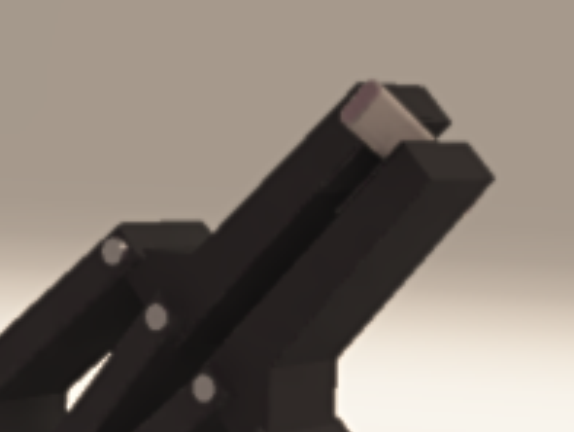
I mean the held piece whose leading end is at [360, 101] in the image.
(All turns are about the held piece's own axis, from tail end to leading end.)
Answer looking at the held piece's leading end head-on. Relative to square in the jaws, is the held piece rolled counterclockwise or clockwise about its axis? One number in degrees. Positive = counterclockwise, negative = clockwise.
+12.2
